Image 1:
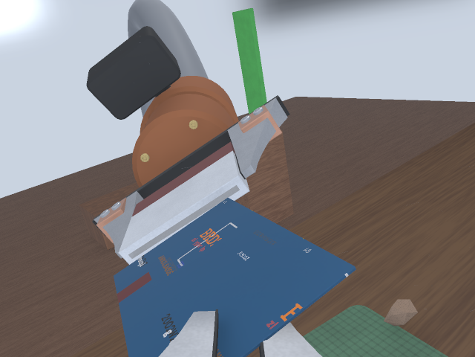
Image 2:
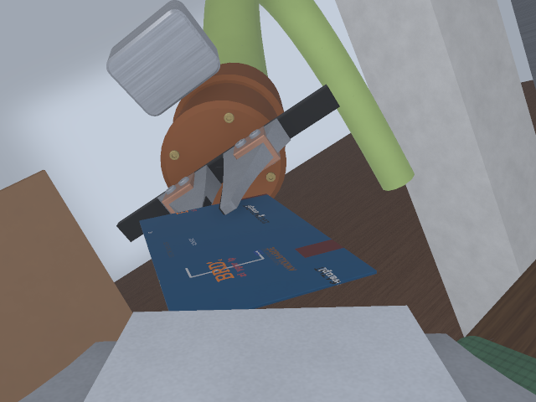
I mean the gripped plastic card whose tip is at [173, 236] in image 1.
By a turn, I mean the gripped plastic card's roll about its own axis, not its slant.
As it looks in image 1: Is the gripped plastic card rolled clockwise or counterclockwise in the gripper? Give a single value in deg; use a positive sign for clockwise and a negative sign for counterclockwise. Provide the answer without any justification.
-29.2
